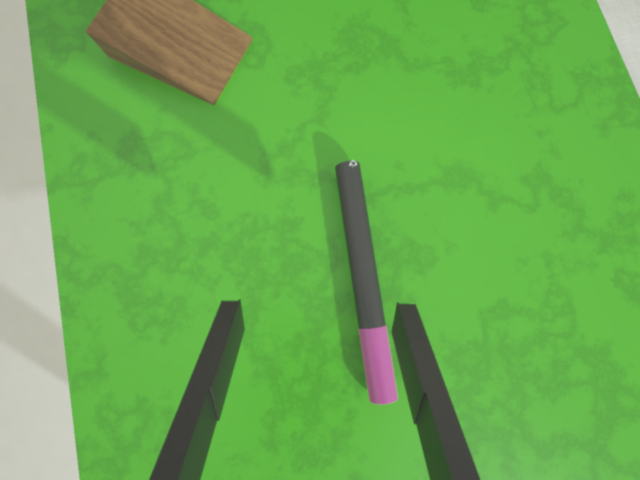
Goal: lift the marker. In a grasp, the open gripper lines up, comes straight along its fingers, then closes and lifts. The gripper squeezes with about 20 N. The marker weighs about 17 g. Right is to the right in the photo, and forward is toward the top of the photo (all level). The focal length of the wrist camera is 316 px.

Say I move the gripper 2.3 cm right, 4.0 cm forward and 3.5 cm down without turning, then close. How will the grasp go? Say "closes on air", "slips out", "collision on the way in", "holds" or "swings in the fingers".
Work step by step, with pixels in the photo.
Open fingertips: (301, 236) and (417, 239)
Their height above the table: 2.4 cm
Way in: clear.
Between the pads: nothing. They close 0.3 cm short of it.
Answer: closes on air
